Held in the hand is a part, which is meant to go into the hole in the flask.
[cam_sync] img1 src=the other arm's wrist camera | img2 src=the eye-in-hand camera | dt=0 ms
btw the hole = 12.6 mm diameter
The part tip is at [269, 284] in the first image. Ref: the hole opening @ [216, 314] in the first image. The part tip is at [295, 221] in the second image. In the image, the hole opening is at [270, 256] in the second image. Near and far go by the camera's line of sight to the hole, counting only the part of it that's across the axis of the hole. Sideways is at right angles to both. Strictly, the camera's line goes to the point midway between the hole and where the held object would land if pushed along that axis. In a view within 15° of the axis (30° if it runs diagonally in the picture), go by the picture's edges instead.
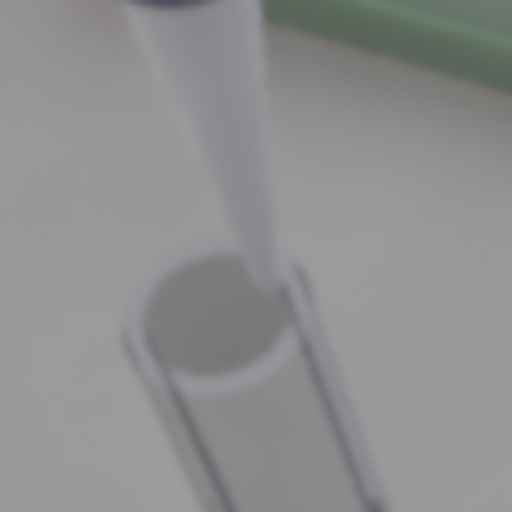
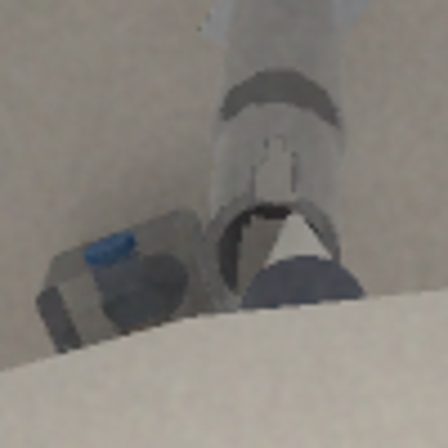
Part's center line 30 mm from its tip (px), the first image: [206, 50]
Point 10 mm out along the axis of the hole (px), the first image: [188, 246]
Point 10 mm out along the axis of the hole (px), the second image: [269, 282]
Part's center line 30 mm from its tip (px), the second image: [301, 287]
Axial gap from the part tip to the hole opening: 0.2 mm
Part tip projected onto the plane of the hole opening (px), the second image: [295, 221]
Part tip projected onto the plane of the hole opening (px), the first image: [270, 286]
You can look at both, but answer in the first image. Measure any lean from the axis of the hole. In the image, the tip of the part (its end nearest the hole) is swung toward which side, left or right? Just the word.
left
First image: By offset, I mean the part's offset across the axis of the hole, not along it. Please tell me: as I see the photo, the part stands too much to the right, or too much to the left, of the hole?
Too much to the right
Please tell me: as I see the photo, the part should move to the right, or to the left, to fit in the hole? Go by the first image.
To the left
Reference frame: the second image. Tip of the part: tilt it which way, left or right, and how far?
2° to the right
